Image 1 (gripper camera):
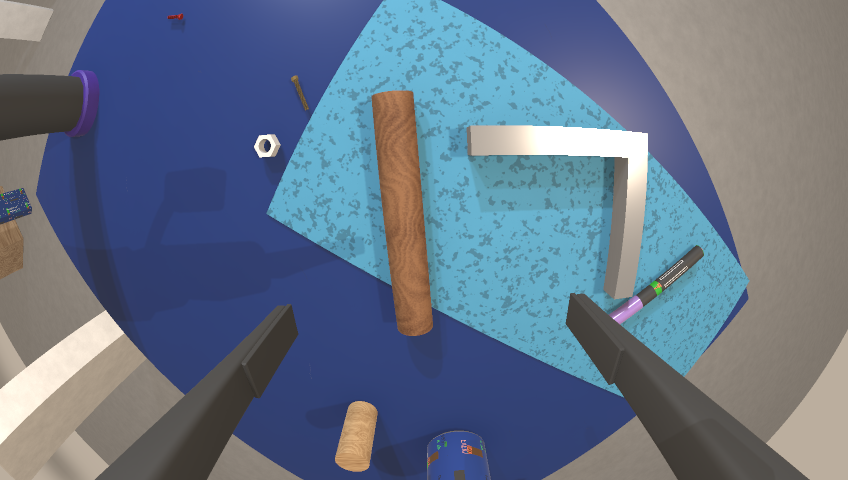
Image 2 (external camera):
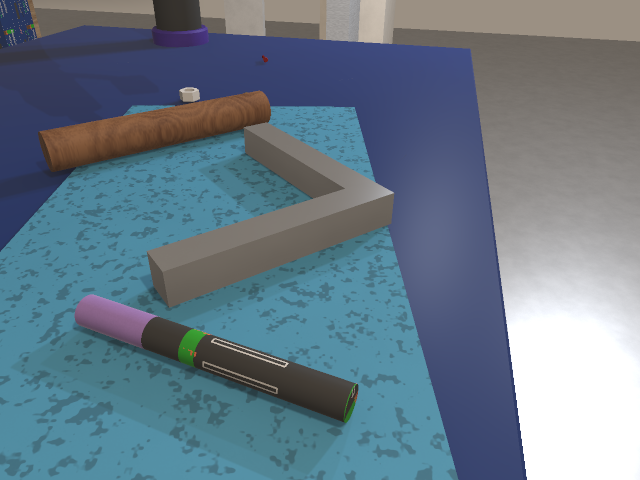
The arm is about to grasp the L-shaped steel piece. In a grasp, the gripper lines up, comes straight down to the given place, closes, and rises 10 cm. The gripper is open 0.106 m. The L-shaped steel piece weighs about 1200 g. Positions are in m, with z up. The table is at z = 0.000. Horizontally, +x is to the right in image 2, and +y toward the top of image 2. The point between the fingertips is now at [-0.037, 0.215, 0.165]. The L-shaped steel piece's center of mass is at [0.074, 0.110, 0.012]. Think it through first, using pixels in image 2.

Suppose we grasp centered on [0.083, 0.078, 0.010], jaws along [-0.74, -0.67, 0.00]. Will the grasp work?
Open fingertips: [235, 254] and [363, 199]
Their height above the table: 0.010 m
Way in: a finger hits the L-shaped steel piece at [238, 240].
Answer: No.
